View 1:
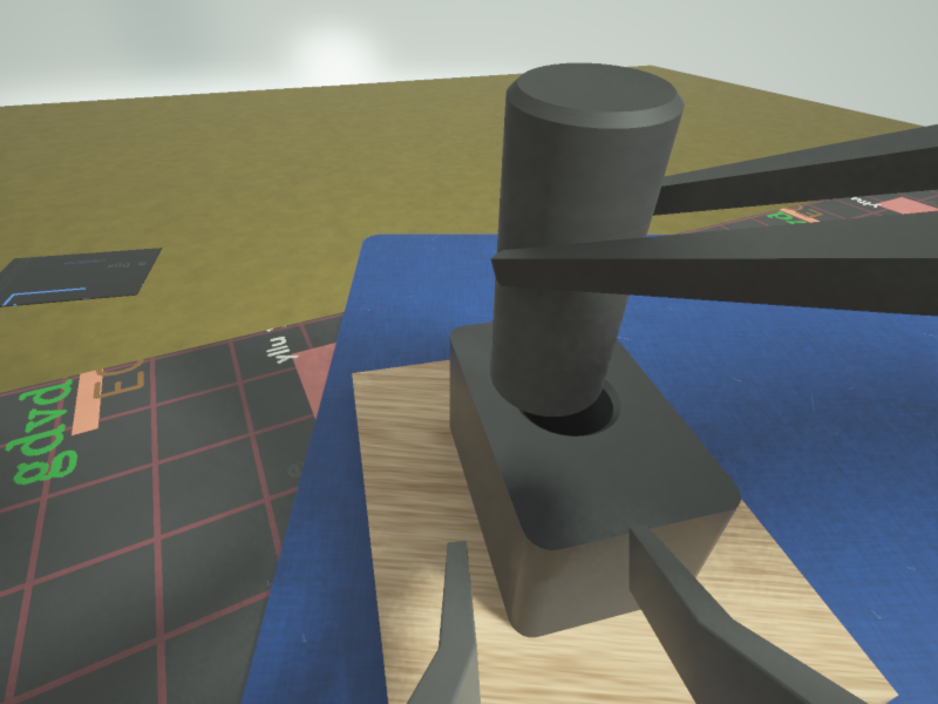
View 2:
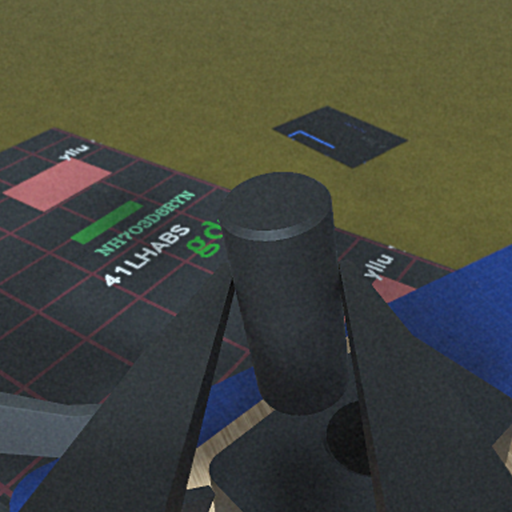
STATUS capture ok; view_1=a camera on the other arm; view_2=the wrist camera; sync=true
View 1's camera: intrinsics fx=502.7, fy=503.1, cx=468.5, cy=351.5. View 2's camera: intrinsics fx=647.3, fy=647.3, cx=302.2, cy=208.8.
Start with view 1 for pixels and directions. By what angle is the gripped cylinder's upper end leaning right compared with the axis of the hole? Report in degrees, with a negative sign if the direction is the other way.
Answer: 1
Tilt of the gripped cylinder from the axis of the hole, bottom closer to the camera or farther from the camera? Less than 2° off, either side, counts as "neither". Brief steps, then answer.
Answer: If it were straight, the gripped cylinder would be seen about 50° from end-on
It's seen about 44° from end-on
Its upper end leans 50 - 44 = 6° closer to the camera, so its bottom points farther from the camera
Answer: Farther
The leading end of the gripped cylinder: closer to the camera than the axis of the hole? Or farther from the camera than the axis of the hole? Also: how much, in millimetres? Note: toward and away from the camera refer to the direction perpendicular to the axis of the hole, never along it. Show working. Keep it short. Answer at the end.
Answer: View 1: bottom at (545, 376), hole at (566, 397)
View 2: bottom at (304, 380), hole at (371, 431)
Let g be the gap along the axis, d the offset away from view 1's camera, and s the offset to the right in view 1
s ≈ -7.1 mm
In view 1 it looks 4.1 mm out along the axis: 0.75 g + 0.66 d + 0.02 s = 4.1
In view 2 it looks -23.0 mm across the axis (right is positive): 0.91 d + 0.41 s = -23.0
Solving: g = 25.1 mm, d = -22.1 mm
Answer: 22.1 mm closer
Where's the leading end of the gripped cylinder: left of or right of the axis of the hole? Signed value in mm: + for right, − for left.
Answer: -7.1
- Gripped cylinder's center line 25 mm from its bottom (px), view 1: (557, 304)
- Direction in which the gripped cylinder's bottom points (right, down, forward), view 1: [-0.01, 0.72, 0.69]
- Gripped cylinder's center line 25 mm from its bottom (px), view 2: (295, 326)
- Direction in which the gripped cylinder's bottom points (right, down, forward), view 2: [0.11, 0.81, 0.58]
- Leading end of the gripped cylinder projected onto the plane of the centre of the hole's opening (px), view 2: (304, 429)
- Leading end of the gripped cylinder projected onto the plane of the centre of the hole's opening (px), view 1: (535, 440)
